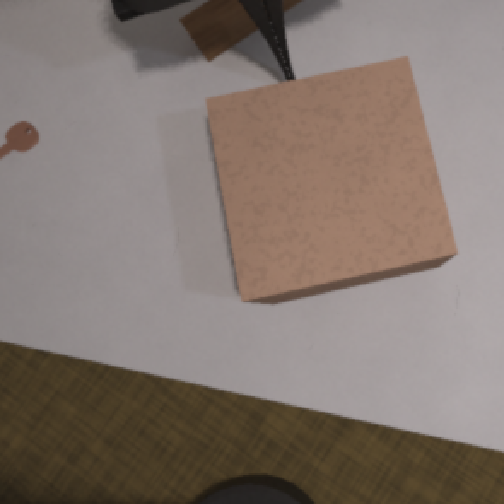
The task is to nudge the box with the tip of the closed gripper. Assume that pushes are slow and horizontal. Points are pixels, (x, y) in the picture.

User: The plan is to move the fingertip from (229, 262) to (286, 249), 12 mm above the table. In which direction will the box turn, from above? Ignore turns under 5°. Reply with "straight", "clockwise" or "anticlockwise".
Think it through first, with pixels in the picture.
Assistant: In the picture, it goes mostly right.
The center of mass is at (334, 192). Projected to the push's height, it's at (337, 201).
The push's line passes below the center of mass.
Pushing right, below the center of mass, turns it counterclockwise.
Answer: anticlockwise
